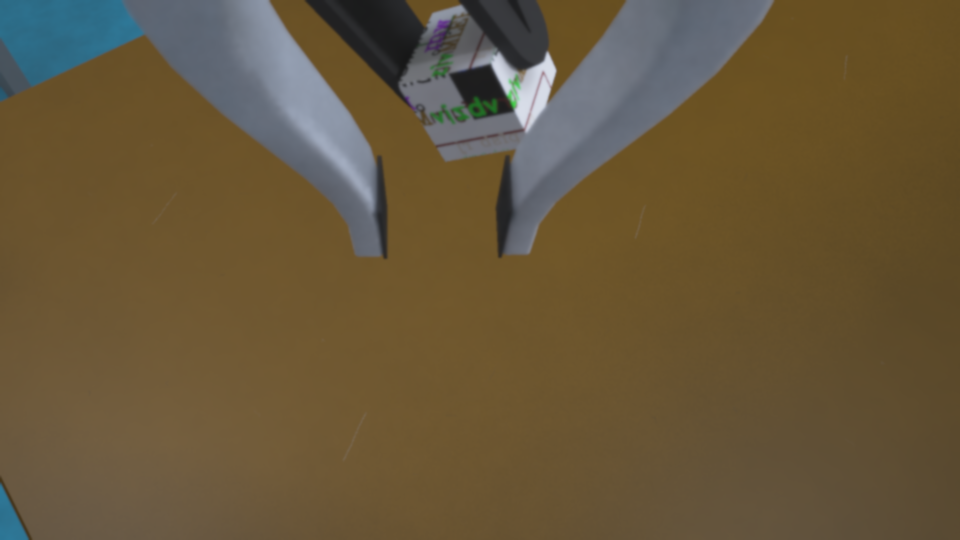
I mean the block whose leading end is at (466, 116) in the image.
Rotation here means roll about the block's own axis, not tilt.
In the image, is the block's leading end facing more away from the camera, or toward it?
toward
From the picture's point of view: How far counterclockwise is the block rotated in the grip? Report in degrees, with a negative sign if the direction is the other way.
-10
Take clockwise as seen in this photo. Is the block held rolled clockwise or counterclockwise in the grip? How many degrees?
10° clockwise
